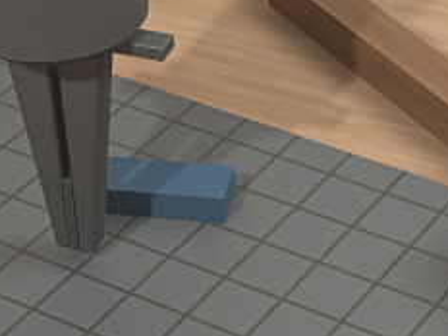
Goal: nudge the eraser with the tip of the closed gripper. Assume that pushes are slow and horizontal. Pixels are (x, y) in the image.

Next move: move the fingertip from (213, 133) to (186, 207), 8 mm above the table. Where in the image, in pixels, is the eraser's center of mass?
(161, 189)

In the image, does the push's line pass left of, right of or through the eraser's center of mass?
Right of it

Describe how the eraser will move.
It slides, and turns clockwise by about 50° (seen from above).
